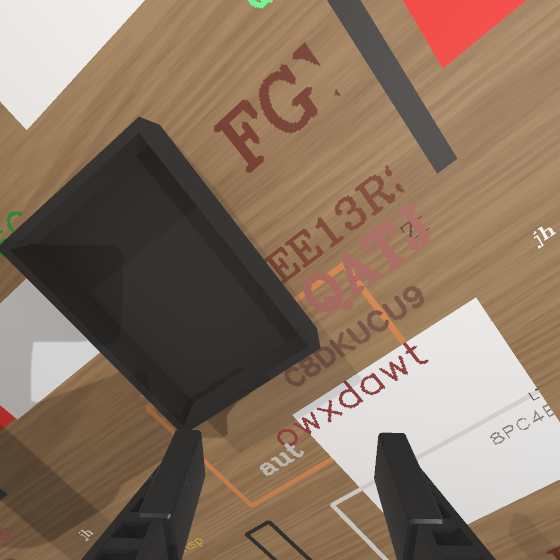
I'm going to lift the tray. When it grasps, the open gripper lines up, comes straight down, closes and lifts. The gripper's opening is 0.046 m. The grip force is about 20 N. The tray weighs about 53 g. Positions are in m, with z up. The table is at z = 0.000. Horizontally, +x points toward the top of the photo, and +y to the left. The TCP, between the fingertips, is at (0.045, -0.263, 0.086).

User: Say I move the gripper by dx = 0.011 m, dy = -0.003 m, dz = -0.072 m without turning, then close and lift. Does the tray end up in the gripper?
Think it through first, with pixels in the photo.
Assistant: Open fingertips: (247, 312) and (345, 312)
Their height above the table: 0.014 m
Way in: clear.
The fingers overlap it by 0.007 m from their tips.
Width at the pads: 0.014 m
Once gripped, the pads press on it head-on.
Weight: about 53 g
Center of mass: (175, 289), 0.058 m horizontally from the middle of where it's gripped
The pads can hold that.
Answer: Yes
